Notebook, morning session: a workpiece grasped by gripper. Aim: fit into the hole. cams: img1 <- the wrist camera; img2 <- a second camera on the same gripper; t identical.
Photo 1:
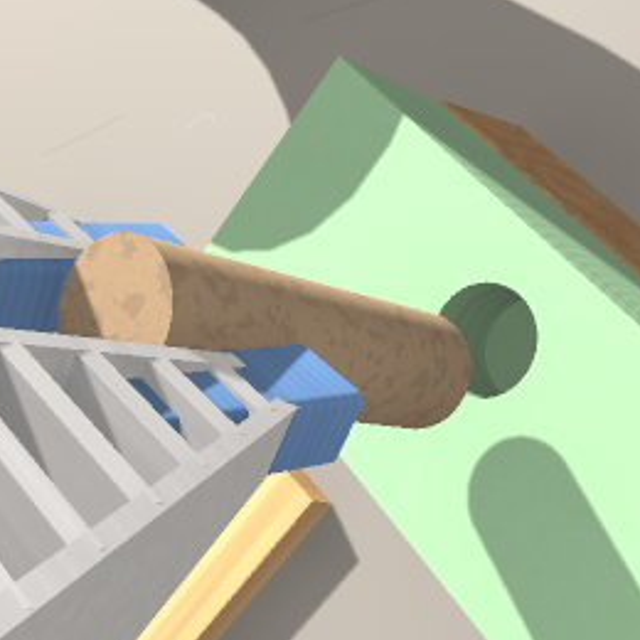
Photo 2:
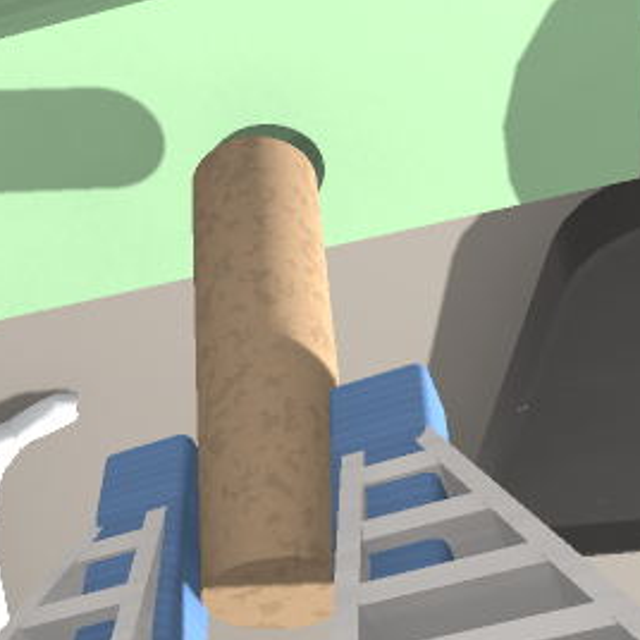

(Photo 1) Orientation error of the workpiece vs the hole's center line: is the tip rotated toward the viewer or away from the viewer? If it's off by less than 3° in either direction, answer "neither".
neither
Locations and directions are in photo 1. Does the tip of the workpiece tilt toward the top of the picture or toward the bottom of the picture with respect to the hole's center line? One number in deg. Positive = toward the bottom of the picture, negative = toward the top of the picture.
1
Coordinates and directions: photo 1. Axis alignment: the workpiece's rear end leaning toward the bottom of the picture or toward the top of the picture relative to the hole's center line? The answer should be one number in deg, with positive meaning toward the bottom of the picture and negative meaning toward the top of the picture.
-1
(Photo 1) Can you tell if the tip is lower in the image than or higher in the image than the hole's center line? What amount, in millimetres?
5 mm lower
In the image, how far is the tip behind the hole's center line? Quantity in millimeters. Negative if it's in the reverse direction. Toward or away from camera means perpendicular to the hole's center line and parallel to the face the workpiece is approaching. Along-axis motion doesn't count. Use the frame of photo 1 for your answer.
3
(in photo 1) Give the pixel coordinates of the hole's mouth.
[482, 340]
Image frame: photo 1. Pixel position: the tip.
[417, 370]
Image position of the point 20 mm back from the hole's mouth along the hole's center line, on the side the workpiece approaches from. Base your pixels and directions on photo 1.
[383, 320]
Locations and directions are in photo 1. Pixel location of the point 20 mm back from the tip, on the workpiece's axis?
[310, 349]
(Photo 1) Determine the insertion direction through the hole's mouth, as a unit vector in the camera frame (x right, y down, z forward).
[0.70, 0.10, 0.71]
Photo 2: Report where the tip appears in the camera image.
[254, 186]
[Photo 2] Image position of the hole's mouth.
[265, 173]
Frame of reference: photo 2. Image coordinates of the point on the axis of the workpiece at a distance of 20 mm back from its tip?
[264, 336]
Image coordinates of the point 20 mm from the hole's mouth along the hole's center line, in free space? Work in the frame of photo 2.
[276, 305]
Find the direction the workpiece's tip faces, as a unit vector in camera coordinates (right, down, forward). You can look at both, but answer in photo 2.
[-0.06, -0.85, 0.53]
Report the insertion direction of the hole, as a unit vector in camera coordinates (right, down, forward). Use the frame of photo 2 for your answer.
[-0.07, -0.83, 0.56]
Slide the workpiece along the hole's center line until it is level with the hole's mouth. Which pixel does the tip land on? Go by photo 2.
[250, 136]
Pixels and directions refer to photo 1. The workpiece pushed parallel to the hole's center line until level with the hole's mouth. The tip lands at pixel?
[454, 376]
